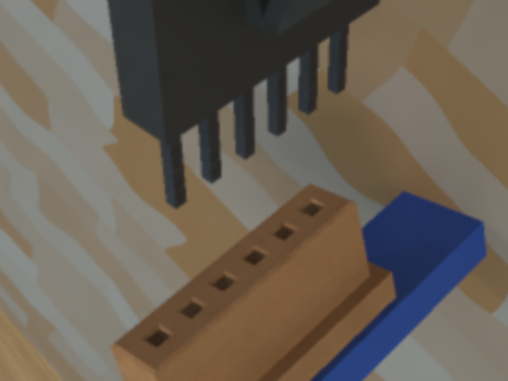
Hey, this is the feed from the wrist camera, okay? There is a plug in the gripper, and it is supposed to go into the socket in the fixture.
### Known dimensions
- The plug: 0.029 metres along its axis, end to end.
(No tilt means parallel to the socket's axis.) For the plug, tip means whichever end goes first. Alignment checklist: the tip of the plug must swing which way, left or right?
right
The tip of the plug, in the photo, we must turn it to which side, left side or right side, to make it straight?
right
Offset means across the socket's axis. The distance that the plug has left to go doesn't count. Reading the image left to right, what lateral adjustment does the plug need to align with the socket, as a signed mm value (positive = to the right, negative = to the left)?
-6.0 mm
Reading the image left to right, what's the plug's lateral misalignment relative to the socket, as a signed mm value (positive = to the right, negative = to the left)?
+6.0 mm
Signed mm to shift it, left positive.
6.0 mm
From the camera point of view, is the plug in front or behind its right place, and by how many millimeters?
Behind, 3.1 mm
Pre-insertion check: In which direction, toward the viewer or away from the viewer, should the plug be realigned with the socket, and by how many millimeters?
Toward the viewer, 3.1 mm
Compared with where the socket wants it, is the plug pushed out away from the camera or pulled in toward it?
Pushed out
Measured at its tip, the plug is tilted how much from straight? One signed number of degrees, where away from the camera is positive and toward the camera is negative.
+9.6°
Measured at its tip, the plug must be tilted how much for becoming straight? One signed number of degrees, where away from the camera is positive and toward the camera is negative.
-9.6°
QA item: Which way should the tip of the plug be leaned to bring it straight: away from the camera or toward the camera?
The tip should be leaned 9.6° toward the camera.
